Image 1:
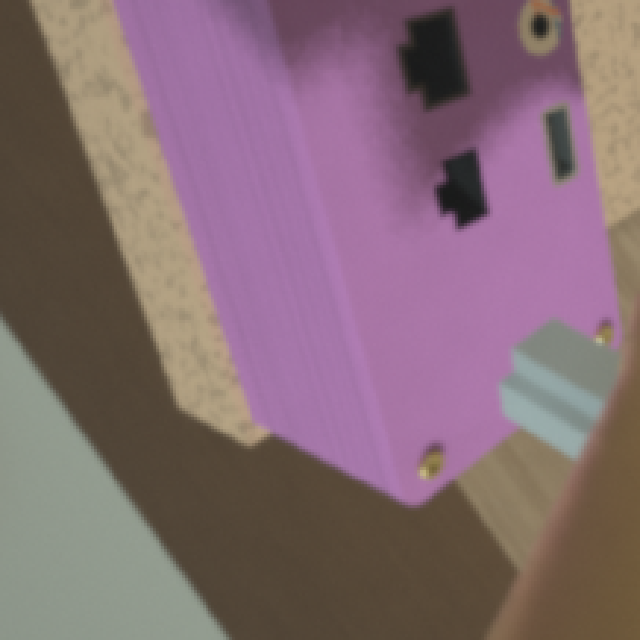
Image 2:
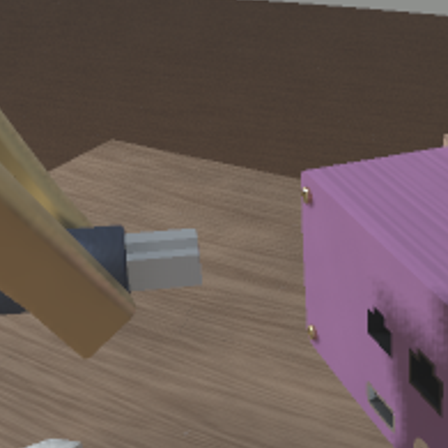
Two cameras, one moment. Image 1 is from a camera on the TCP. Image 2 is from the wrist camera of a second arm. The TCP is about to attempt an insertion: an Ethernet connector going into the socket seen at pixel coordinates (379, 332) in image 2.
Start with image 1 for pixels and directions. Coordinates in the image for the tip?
(535, 369)
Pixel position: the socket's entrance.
(466, 188)
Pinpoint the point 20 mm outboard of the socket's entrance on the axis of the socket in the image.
(558, 208)
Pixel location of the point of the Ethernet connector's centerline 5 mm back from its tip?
(566, 388)
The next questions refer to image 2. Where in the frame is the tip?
(198, 257)
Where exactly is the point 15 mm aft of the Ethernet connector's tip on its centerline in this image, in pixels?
(126, 264)
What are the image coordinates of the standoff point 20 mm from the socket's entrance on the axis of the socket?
(297, 354)
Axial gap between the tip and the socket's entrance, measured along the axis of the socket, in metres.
0.037 m
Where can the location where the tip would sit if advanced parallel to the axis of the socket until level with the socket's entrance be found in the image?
(363, 224)
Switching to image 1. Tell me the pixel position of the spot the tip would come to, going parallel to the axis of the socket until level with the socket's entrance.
(345, 302)
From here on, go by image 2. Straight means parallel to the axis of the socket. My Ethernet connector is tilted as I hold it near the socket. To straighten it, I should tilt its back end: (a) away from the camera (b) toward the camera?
b
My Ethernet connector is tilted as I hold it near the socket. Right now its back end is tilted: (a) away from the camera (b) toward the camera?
a
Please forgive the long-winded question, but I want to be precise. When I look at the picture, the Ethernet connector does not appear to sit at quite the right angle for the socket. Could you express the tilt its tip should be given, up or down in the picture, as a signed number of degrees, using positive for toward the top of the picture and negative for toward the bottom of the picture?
+7°
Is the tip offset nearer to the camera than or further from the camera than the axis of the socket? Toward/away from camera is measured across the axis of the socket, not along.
Nearer
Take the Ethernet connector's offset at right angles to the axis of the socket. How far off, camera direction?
6 mm too close to the camera.
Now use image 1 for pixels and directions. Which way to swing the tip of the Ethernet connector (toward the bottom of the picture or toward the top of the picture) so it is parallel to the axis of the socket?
Down
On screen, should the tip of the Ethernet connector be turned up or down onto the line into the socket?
down
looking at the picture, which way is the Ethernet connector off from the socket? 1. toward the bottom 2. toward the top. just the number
1
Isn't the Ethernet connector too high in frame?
No
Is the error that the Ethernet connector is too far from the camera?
No
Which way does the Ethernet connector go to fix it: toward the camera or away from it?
Away from the camera, 14 mm.
